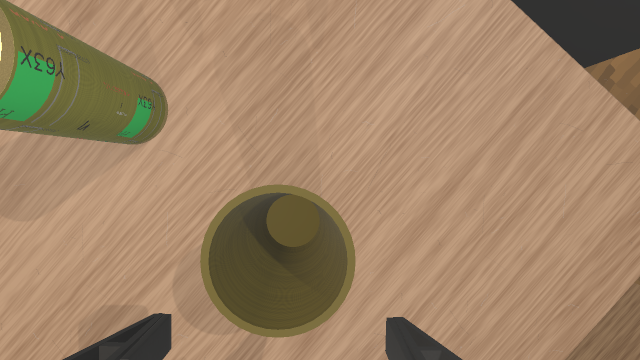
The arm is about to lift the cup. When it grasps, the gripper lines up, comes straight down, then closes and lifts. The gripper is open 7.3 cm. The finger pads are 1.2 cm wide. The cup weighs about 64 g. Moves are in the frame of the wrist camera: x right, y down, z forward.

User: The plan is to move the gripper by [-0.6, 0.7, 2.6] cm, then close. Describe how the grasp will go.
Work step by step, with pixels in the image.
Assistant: Open fingertips: [185, 319] and [359, 322]
Their height above the table: 11.5 cm
Way in: clear.
Between the pads: nothing. They close 0.4 cm short of it.
Answer: The fingers miss it, and close on air.

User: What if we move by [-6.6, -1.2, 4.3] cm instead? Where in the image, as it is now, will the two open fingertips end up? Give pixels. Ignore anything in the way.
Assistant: [71, 264] and [228, 267]

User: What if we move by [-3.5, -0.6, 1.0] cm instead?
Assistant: [90, 302] and [287, 305]

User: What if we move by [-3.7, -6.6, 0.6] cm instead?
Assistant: [76, 140] and [279, 145]
